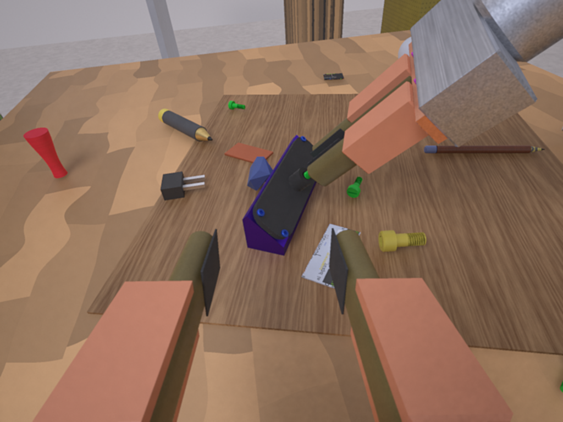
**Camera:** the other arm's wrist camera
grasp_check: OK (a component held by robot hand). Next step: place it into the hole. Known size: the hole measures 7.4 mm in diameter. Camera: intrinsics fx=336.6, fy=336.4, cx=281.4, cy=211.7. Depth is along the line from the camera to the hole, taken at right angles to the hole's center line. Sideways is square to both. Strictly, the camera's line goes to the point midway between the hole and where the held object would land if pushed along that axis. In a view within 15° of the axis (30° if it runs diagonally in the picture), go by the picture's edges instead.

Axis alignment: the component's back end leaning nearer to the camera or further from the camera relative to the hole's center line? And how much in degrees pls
Hard to tell from this view: probably between 33.0° nearer and 6.0° further. A closer look or another angle would help.
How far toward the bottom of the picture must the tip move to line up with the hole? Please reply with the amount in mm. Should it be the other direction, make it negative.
-0.5
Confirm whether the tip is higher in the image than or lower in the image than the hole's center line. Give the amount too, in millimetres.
0.5 mm lower
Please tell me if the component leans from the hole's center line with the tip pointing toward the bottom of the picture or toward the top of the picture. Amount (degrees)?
Can't tell exactly from this view: somewhere between 22.0° up and 16.0° down. A closer look or another angle would help.
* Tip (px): (306, 175)
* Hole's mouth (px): (306, 175)
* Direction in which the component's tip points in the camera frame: [-0.60, 0.43, 0.67]
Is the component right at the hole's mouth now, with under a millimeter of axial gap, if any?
Yes
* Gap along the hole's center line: 0.2 mm
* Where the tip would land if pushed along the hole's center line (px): (306, 175)
